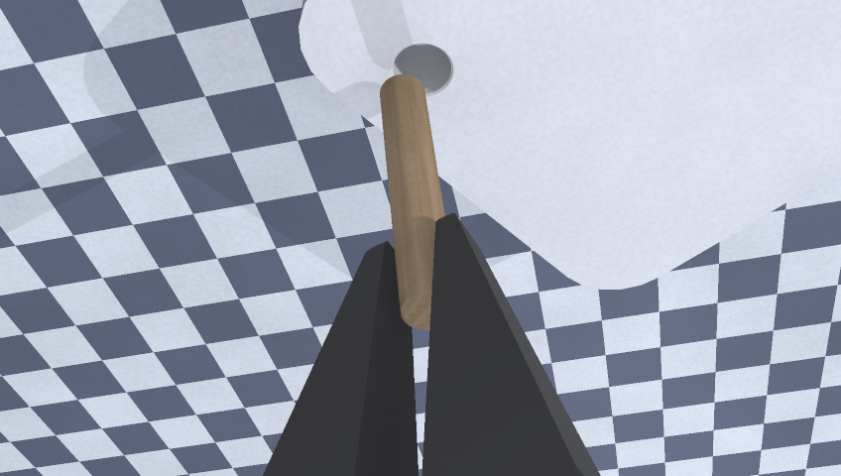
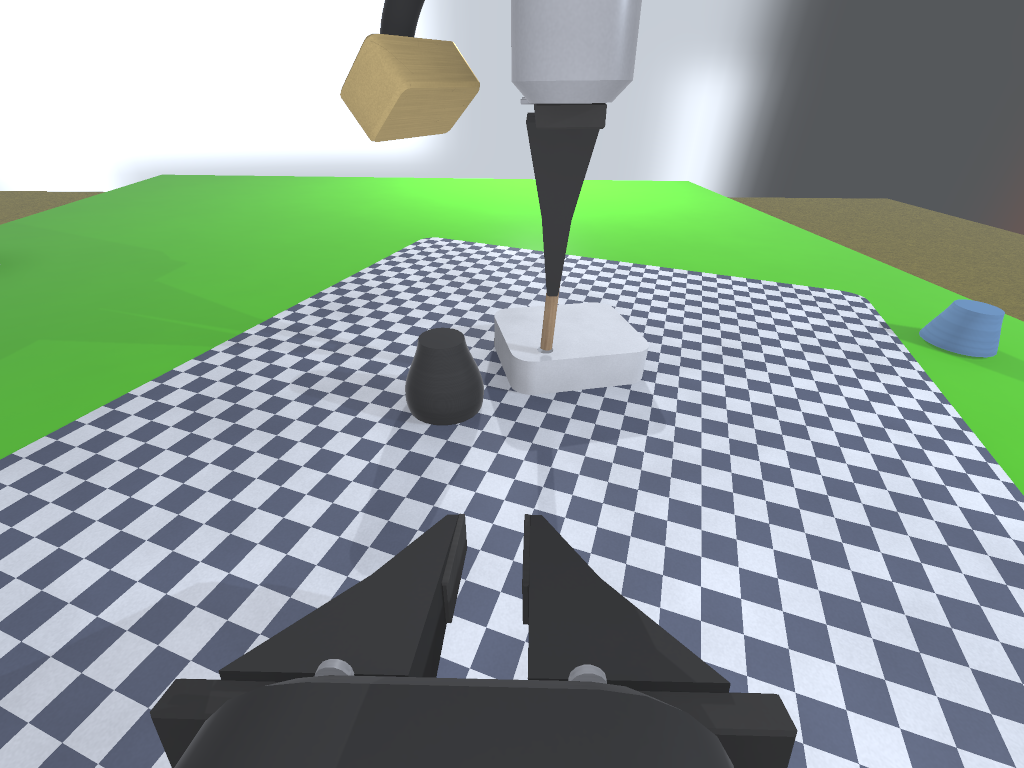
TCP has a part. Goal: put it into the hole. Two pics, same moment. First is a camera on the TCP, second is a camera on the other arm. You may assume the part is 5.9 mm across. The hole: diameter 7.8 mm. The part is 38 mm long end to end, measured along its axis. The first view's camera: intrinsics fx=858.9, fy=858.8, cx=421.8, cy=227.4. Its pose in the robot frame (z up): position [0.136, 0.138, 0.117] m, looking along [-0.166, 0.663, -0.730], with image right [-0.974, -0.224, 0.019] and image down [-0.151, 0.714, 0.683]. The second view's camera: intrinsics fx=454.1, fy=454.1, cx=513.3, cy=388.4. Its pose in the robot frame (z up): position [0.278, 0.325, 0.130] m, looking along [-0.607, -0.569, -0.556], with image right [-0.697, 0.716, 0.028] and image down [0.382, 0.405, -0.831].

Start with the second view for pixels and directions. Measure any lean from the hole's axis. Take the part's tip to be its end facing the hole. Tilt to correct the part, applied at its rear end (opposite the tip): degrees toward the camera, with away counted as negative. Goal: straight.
4°
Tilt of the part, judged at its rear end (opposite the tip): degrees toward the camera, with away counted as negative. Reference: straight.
-4°
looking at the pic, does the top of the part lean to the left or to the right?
right
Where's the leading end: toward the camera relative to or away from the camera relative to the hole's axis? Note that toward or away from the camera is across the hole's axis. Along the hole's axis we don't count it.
toward
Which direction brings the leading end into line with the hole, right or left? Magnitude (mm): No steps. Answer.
0 mm
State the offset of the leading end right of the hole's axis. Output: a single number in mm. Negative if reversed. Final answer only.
0
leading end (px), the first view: (402, 93)
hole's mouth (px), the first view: (422, 70)
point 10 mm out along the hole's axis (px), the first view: (423, 115)
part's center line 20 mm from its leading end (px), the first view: (415, 193)
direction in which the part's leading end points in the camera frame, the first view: [-0.09, -0.69, 0.72]
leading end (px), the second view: (546, 347)
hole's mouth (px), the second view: (545, 349)
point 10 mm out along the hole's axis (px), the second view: (546, 331)
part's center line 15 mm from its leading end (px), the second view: (549, 319)
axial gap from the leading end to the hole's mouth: 3 mm
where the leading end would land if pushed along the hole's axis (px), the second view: (545, 352)
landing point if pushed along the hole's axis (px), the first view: (402, 81)
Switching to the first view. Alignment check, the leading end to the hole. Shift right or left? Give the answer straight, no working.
right
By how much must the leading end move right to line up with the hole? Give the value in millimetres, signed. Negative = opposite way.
3
